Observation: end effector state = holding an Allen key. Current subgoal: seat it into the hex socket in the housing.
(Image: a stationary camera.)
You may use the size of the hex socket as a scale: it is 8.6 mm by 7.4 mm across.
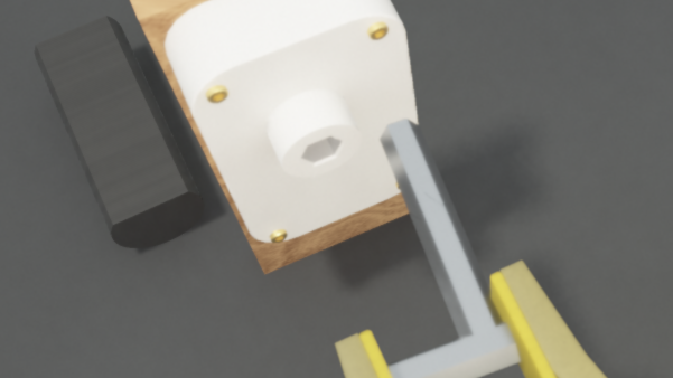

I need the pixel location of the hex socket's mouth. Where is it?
(322, 151)

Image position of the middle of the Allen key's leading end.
(398, 130)

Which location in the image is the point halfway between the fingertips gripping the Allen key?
(433, 318)

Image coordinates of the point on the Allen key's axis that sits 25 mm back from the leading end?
(443, 237)

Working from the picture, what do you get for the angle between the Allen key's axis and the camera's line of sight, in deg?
55

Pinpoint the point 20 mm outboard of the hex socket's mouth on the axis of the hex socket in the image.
(362, 236)

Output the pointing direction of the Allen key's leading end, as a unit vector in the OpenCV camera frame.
[-0.36, -0.81, 0.46]

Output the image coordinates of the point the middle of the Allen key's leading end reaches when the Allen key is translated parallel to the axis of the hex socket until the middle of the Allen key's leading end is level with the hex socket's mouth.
(386, 107)

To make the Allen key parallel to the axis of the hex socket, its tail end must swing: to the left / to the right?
right

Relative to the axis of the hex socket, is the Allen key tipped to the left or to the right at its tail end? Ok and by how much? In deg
4° left

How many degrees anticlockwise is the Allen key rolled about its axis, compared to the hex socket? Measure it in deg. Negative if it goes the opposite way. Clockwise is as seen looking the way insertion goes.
1

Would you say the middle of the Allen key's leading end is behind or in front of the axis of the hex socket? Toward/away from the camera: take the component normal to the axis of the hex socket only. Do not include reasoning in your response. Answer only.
in front

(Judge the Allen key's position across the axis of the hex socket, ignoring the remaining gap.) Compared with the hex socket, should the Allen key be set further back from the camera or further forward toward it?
Further back

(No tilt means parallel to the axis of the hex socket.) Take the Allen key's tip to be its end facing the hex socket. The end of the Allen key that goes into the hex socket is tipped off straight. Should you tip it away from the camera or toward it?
toward

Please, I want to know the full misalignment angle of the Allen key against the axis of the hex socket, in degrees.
7
